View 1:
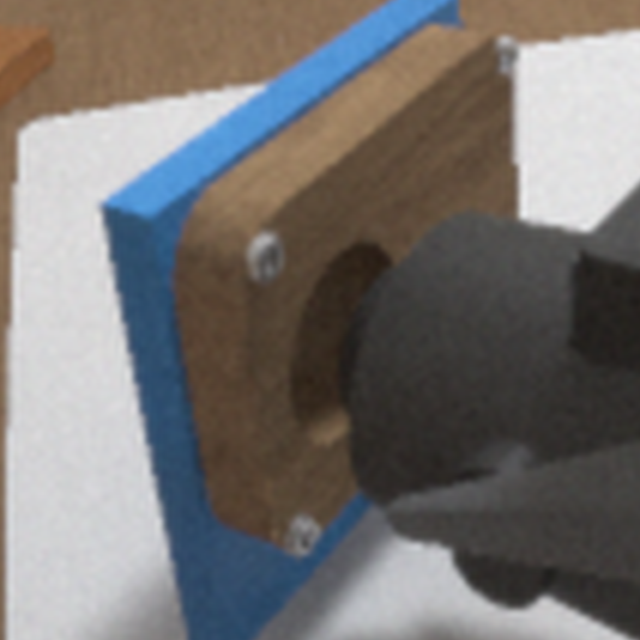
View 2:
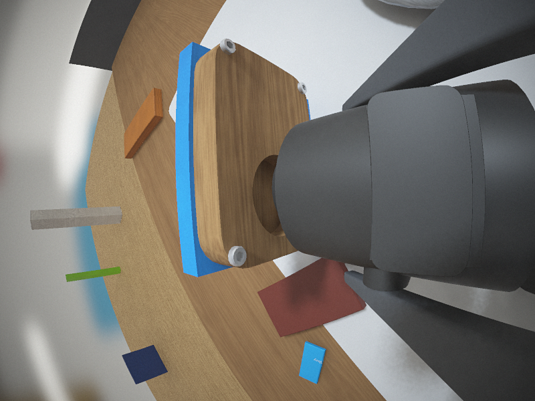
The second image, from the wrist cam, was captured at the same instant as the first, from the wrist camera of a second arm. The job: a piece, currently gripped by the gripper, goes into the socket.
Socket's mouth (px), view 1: (347, 342)
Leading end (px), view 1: (389, 345)
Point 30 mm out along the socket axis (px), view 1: (520, 393)
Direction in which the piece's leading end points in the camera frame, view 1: [-0.80, -0.25, 0.54]
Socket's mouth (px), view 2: (280, 195)
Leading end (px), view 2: (293, 188)
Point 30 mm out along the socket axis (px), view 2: (353, 188)
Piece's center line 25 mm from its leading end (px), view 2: (357, 186)
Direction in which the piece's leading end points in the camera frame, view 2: [-0.77, 0.00, 0.64]
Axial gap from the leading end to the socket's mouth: 6.3 mm
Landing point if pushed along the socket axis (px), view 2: (280, 189)
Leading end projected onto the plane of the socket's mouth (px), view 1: (354, 335)

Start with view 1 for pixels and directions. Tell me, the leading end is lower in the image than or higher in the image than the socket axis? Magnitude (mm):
1.3 mm higher

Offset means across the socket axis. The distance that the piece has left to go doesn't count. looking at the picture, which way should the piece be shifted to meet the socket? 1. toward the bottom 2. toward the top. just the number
1

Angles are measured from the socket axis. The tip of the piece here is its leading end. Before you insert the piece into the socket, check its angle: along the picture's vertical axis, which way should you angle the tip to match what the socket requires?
Down

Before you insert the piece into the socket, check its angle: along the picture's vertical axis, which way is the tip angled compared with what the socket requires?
Up

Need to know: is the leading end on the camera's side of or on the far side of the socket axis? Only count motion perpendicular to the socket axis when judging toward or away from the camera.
Far side

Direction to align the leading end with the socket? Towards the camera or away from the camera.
Towards

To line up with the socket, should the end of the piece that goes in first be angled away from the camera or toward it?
toward
